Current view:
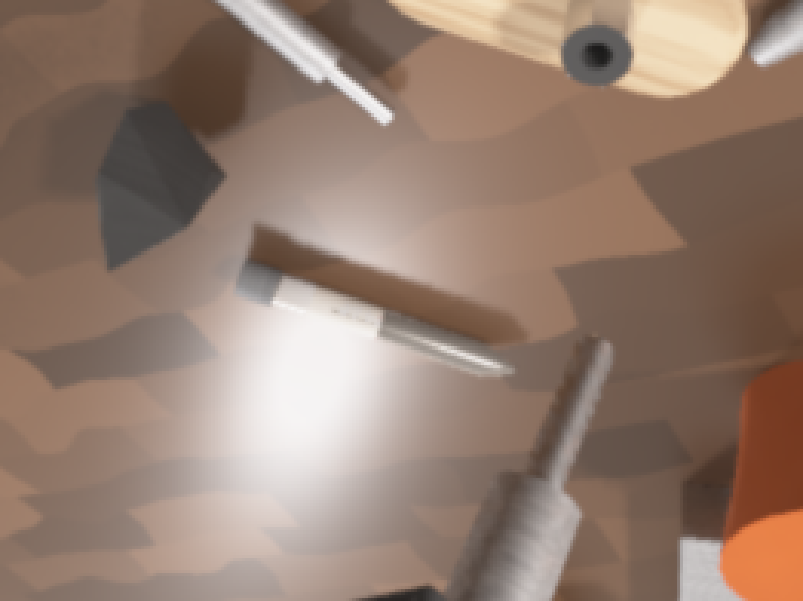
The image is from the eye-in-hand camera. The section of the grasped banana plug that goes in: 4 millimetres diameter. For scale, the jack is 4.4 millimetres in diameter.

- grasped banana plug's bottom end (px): (596, 343)
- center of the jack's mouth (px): (596, 55)
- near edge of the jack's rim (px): (598, 42)
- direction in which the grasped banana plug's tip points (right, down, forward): [0.42, -0.71, 0.56]
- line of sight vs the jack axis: 33.2 degrees
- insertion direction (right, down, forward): [0.21, -0.67, 0.72]
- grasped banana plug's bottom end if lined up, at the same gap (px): (560, 335)
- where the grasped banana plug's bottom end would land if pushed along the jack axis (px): (623, 60)
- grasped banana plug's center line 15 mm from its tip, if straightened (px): (585, 469)
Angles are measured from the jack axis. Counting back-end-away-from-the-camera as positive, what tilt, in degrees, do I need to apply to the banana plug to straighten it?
-7.6 degrees
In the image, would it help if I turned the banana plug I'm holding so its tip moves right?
No
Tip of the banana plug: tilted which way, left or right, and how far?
13.3° to the right
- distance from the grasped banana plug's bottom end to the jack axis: 3.8 mm
